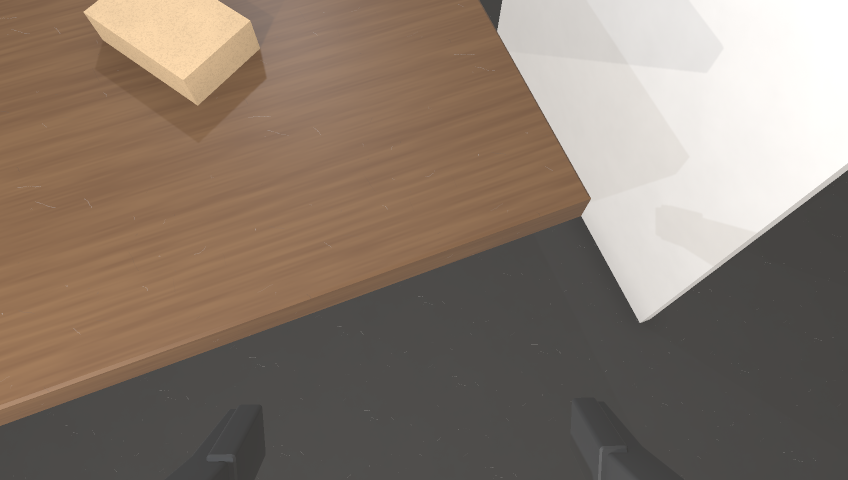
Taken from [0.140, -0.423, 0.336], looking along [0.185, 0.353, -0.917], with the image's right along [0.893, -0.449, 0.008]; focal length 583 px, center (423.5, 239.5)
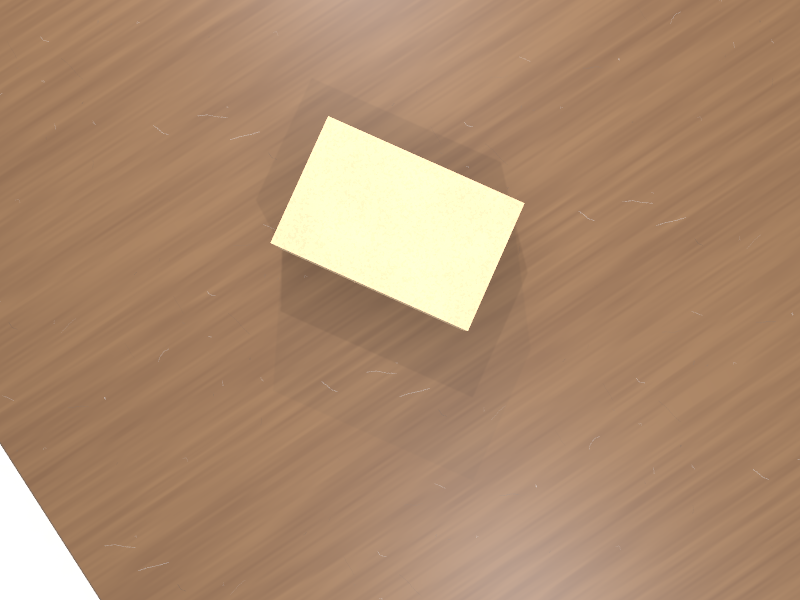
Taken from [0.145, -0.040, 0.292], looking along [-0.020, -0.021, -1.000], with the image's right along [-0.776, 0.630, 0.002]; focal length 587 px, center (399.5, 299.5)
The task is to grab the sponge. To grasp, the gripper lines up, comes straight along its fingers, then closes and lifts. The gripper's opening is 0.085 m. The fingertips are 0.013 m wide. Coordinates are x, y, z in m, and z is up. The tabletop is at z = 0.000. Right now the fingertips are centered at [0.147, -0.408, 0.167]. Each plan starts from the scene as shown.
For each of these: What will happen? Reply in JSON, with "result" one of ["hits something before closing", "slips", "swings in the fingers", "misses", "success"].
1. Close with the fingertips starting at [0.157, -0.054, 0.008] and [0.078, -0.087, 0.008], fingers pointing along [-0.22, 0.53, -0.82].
{"result": "success"}
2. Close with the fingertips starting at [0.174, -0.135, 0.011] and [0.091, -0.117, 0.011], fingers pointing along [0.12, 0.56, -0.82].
{"result": "slips"}
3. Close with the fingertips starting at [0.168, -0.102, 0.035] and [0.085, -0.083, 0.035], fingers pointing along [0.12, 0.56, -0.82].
{"result": "misses"}
